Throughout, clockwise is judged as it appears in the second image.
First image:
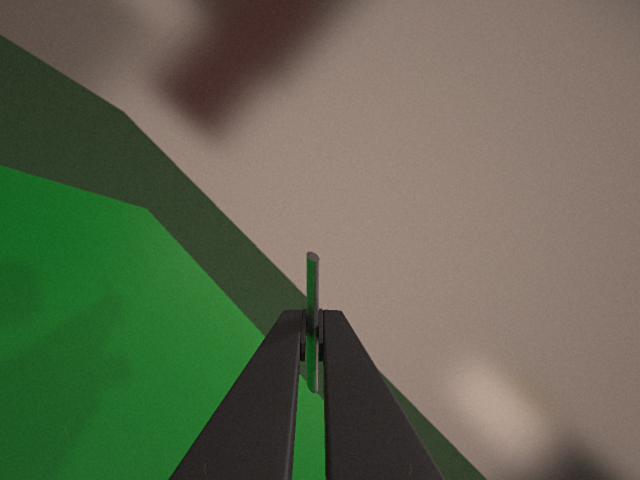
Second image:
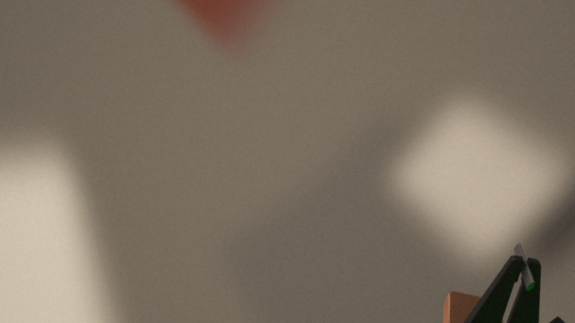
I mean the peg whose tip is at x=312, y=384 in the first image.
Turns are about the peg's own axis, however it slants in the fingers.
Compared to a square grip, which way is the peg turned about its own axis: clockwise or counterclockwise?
clockwise
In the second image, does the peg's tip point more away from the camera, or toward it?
toward
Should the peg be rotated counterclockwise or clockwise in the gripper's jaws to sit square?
counterclockwise
